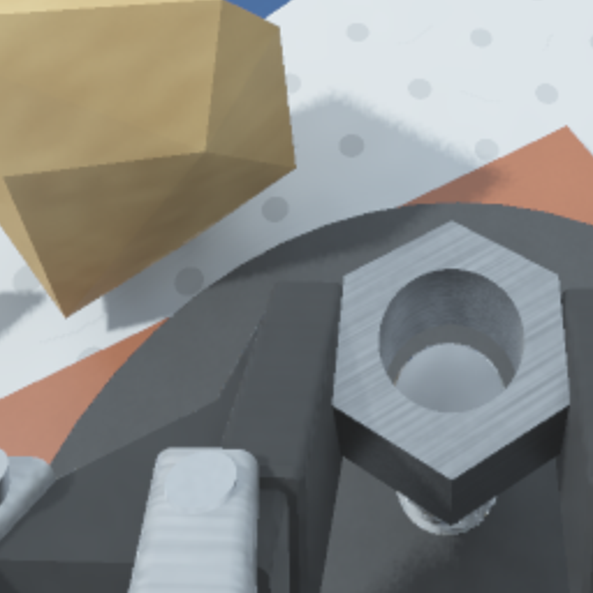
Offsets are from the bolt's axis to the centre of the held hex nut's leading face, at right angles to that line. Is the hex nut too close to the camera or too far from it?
Too close

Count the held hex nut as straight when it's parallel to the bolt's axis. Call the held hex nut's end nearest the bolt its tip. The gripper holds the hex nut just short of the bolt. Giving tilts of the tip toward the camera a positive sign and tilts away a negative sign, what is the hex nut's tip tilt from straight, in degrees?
-2°

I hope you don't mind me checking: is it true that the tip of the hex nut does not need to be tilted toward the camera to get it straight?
No
